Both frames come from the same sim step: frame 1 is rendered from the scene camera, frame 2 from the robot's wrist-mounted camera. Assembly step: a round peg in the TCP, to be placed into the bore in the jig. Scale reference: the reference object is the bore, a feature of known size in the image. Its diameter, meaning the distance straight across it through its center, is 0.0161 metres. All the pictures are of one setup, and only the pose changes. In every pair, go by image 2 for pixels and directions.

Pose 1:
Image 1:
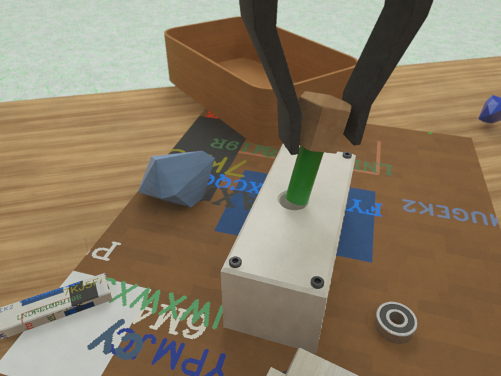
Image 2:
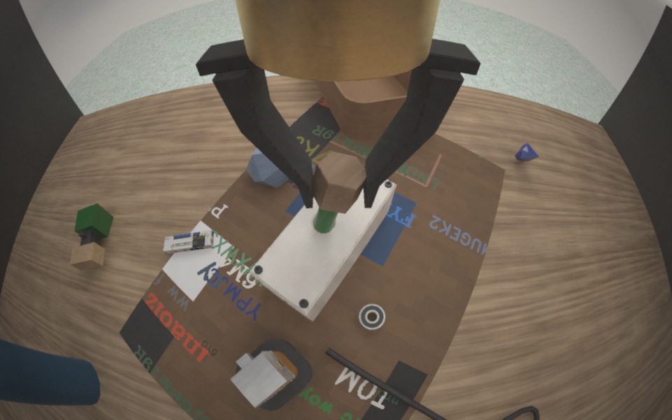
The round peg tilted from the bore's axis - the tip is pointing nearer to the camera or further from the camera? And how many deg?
nearer, 4 deg
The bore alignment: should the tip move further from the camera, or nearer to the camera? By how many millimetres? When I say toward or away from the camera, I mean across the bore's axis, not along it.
further, 4.6 mm
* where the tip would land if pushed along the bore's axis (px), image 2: [323, 227]

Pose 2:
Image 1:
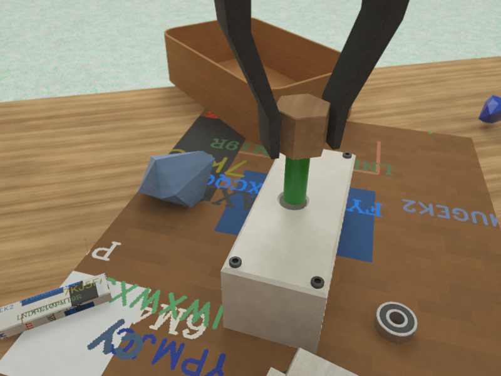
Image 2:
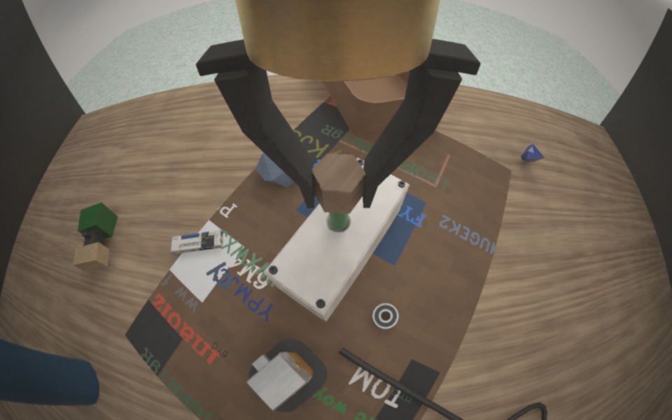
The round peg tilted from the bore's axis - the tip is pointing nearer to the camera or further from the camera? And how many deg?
0 deg
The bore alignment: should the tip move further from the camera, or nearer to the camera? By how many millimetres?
further, 1.0 mm
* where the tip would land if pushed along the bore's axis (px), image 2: [338, 222]

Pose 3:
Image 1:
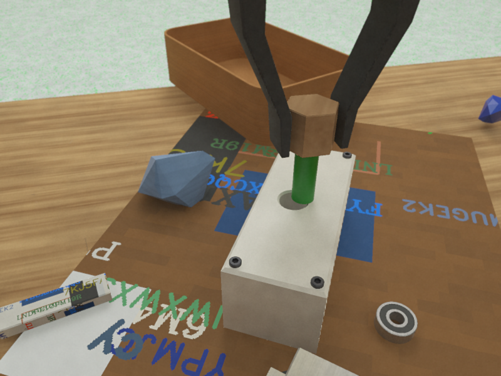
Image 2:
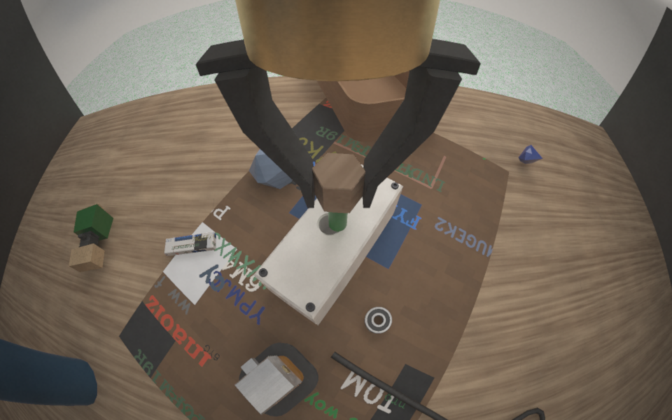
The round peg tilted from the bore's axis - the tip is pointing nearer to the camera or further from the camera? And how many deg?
nearer, 2 deg
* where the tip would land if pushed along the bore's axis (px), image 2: [337, 223]
